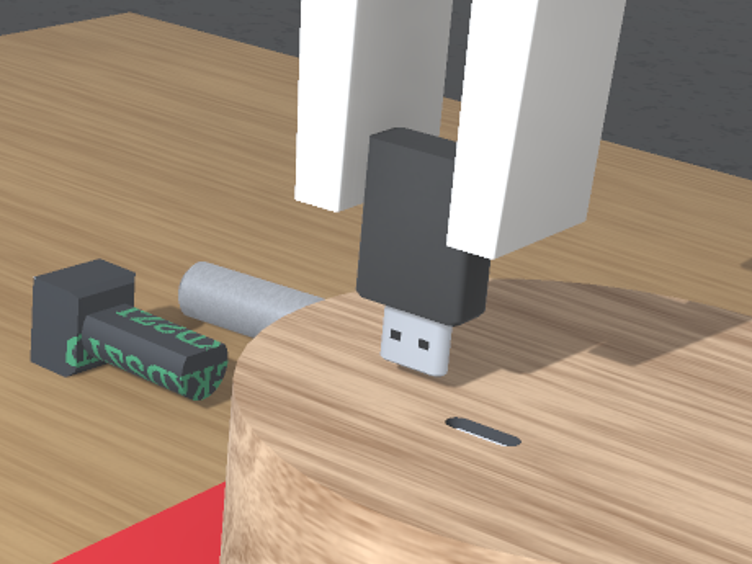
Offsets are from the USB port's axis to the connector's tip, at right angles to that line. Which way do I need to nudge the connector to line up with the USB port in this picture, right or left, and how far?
Right, 8.0 mm

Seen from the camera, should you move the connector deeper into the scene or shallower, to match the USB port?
Shallower
